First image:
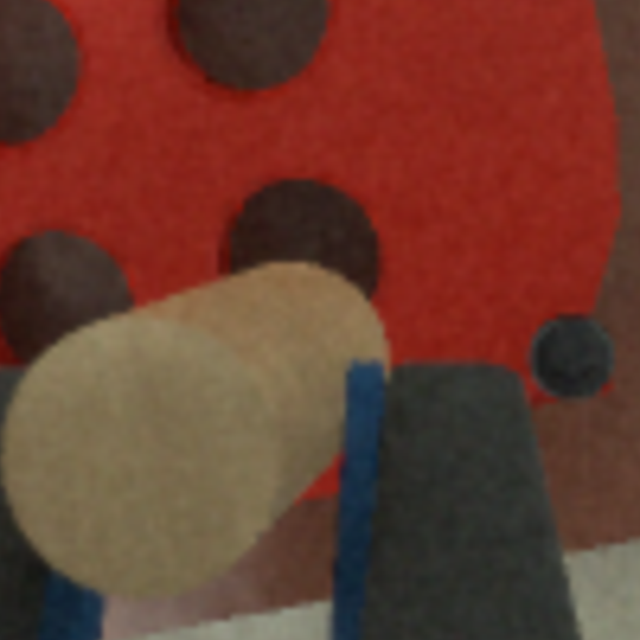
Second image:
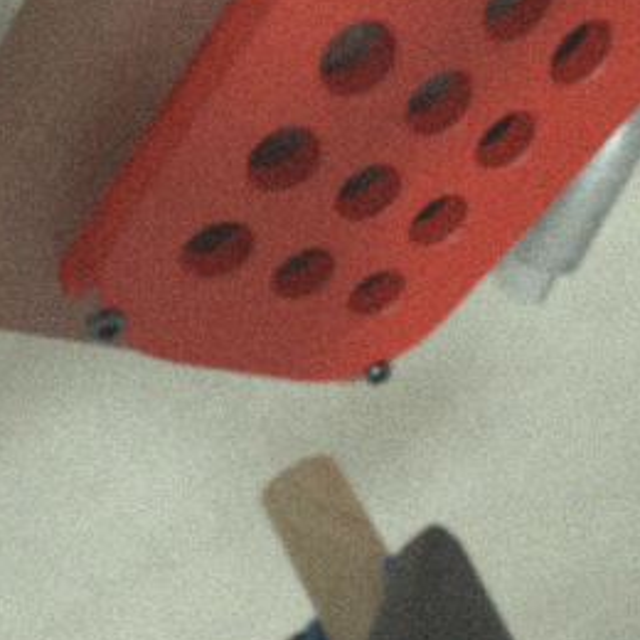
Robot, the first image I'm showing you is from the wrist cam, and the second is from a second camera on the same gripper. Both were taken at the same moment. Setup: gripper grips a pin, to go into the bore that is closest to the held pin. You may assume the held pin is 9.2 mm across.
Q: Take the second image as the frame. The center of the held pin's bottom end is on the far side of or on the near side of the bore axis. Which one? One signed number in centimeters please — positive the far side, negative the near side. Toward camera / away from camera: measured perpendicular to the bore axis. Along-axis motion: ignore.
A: 0.02
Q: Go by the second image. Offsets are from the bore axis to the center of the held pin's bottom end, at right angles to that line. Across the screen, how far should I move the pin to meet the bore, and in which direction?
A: 3.4 mm to the right
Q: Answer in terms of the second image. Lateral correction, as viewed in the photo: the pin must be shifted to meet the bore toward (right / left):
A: Right
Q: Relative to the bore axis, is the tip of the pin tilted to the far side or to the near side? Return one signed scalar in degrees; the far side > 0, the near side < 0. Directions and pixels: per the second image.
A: -1
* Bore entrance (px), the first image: x=298, y=261
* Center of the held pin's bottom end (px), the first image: x=289, y=361
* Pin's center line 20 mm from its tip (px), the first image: x=213, y=410
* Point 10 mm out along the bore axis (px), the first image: x=280, y=277
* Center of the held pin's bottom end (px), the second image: x=299, y=483
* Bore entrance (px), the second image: x=220, y=253
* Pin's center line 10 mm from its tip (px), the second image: x=343, y=563
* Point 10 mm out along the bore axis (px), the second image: x=247, y=306
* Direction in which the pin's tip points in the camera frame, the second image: [-0.48, -0.66, 0.57]
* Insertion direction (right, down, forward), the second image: [-0.43, -0.68, 0.60]
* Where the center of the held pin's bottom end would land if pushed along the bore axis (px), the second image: x=197, y=265
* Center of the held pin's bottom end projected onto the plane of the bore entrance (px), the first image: x=349, y=285
